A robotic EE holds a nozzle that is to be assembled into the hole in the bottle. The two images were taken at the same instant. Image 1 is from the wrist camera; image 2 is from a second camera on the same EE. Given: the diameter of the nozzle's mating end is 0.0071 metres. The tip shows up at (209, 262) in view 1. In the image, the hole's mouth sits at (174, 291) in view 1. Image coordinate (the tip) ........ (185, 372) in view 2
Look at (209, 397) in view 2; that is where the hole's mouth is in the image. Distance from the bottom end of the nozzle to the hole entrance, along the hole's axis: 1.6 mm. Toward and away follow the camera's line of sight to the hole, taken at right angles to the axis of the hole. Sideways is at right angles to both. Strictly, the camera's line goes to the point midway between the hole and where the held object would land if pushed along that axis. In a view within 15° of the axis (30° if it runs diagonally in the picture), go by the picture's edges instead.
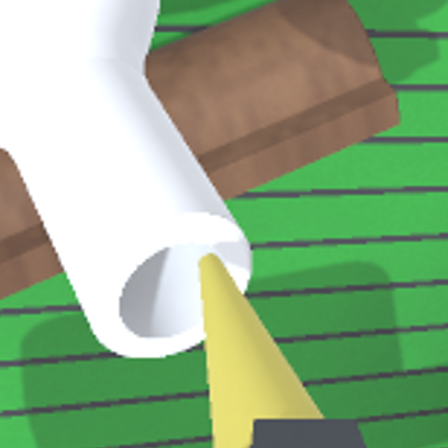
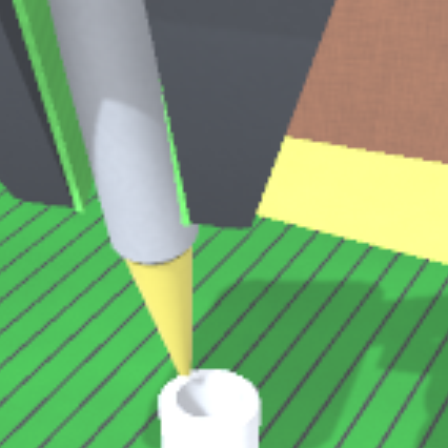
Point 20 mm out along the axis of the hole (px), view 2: (202, 228)
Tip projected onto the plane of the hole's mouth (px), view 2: (186, 384)
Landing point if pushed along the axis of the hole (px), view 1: (199, 246)
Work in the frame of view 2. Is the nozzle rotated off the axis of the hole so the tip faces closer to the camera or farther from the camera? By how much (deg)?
Farther, 9 deg
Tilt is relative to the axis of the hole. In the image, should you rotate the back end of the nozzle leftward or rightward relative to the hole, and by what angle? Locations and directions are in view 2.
Rightward, 6°
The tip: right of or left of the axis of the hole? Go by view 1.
Right
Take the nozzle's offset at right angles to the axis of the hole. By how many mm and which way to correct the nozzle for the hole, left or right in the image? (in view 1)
3 mm left
